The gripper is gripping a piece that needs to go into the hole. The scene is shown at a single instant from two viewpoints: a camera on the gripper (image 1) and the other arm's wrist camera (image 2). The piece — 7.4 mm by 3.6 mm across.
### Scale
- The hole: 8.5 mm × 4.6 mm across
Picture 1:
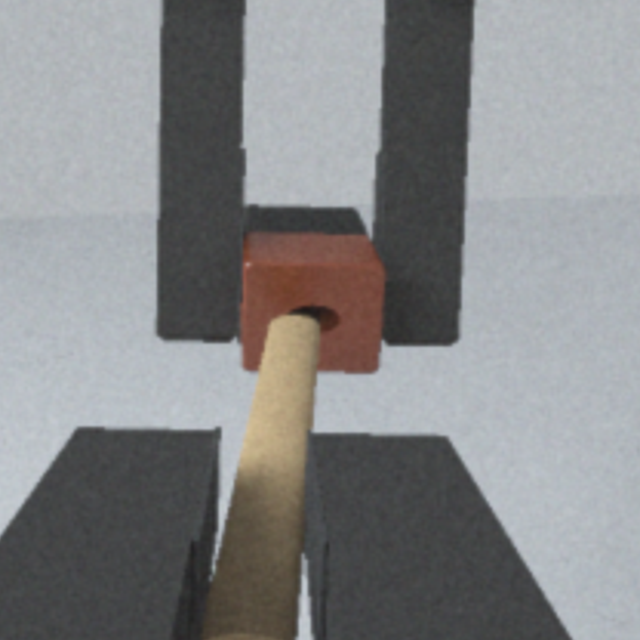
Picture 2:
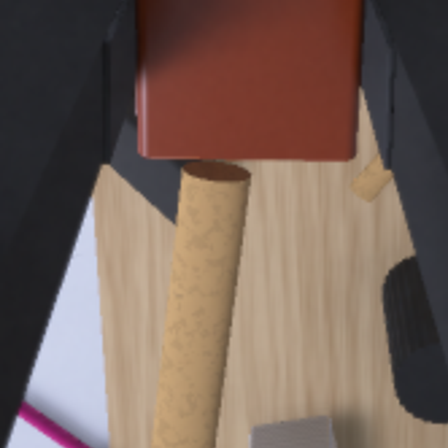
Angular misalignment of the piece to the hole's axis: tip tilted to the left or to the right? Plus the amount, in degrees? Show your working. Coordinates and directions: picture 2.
Tip at [217, 171]
30 mm back along its center line: [189, 398]
If it were straight, that would be at [214, 391]
The difference has a component of 25.2 px to the left
At about 8.67 px/mm, that's 25.2 / 8.67 = 2.9 mm
Its rear end leans asin(2.9 / 30) = 6° that way, so its tip points to the right
=> right, 6 deg
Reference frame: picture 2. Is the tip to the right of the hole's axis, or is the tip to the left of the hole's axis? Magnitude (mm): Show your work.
Tip at [217, 171], hole at [248, 109]
Gap along the axis ≈ 6.9 mm
Pushed straight in, it lands at [217, 115]
Its miss has a component of 30.3 px to the left
Scale that way ≈ 9.46 px/mm
Offset = 30.3 / 9.46 = 3.2 mm
=> left, 3.2 mm
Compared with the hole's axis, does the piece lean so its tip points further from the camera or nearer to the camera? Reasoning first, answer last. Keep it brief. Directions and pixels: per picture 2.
Tip at [217, 171]
30 mm back along its center line: [189, 398]
If it were straight, that would be at [214, 391]
The difference has a component of 8.8 px nearer to the camera
At about 7.54 px/mm, that's 8.8 / 7.54 = 1.2 mm
Its rear end leans asin(1.2 / 30) = 2° that way, so its tip points further from the camera
=> further
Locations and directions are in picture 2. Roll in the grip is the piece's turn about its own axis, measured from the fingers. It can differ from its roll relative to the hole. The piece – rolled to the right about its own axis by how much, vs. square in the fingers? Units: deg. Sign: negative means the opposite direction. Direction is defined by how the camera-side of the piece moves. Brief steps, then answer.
Across its tip, its midline runs from [183, 167] to [250, 174]
Square in the fingers, that would run from [183, 167] to [250, 174]
So it's rolled about 0°
=> 0
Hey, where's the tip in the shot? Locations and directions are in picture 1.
[295, 327]
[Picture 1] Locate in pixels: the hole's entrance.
[313, 319]
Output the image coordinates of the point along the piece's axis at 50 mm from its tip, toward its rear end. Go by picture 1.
[273, 467]
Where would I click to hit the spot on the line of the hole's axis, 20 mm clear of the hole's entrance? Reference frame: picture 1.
[323, 367]
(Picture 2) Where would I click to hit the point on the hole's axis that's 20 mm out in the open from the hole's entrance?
[244, 264]
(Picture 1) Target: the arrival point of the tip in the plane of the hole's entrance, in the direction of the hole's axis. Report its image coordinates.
[292, 312]
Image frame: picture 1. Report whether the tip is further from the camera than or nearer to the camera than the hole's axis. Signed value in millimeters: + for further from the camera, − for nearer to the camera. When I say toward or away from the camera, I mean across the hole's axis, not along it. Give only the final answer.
-1.8
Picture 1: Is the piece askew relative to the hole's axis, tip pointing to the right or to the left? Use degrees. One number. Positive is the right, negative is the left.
5
